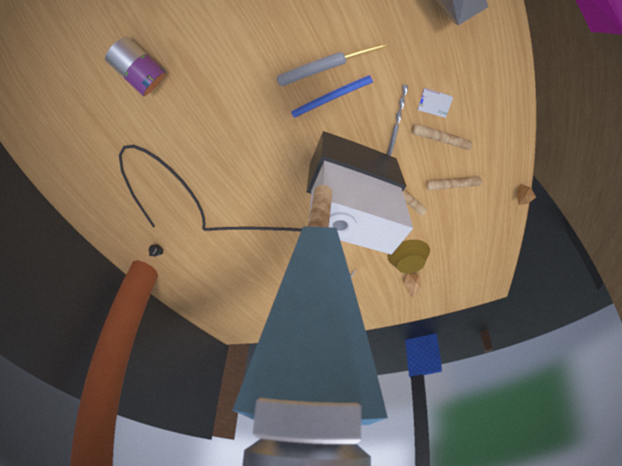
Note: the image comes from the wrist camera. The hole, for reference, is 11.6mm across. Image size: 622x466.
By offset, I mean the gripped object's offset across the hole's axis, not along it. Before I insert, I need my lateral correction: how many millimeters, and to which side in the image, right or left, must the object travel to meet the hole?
11.4 mm, right
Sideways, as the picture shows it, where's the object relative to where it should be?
Too far left
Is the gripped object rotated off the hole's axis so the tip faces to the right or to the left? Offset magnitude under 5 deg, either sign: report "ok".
ok
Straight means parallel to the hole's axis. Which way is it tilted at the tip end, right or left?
right
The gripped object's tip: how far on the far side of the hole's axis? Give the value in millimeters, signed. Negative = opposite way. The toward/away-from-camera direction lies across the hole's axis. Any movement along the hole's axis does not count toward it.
-42.0
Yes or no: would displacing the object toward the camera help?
No
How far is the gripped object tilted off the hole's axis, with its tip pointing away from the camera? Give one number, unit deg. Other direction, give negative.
2.5
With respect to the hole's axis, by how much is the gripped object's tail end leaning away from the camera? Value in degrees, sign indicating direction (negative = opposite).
-2.5
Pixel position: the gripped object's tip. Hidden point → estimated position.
x=323, y=191
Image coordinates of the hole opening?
x=340, y=226
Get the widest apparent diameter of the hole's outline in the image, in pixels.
15 px
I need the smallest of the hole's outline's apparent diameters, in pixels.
11 px
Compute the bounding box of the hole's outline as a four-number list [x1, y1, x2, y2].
[332, 221, 347, 232]
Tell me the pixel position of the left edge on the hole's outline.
x=332, y=226
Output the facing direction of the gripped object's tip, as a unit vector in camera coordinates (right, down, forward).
[0.12, -0.69, 0.72]
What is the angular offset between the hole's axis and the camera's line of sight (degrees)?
44.8 deg
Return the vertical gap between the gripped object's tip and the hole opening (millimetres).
10.4 mm
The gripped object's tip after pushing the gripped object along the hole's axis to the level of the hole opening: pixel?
x=324, y=181
